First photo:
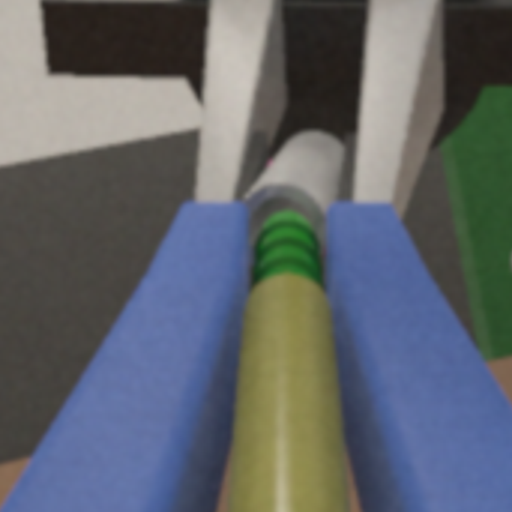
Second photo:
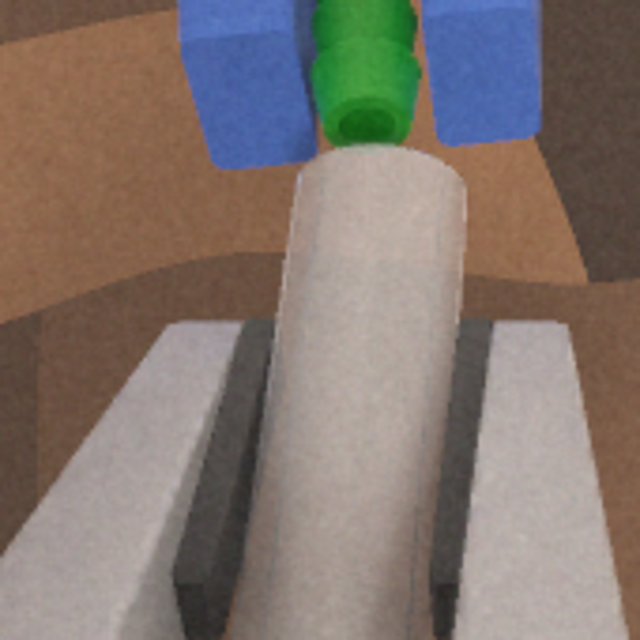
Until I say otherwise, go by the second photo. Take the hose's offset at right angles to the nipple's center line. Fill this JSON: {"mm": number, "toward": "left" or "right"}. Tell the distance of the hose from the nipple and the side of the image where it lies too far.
{"mm": 1.0, "toward": "right"}
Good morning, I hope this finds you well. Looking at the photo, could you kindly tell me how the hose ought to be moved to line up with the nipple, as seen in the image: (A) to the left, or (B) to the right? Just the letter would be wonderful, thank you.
A
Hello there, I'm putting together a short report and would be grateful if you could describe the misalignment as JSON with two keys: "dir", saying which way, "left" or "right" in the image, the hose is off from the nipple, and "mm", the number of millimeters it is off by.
{"dir": "right", "mm": 1.0}
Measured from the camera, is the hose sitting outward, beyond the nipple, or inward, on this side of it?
Outward
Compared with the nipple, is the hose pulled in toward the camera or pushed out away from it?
Pushed out
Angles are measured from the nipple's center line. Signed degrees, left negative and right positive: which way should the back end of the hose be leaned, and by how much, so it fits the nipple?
+6.7°
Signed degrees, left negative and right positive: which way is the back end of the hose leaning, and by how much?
-6.7°
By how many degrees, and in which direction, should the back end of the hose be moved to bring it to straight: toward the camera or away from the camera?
8.3°, toward the camera
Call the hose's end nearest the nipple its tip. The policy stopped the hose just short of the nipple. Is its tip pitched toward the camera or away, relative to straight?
Its tip is pitched toward the camera.
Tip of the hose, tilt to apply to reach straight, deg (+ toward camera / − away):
-8.3°
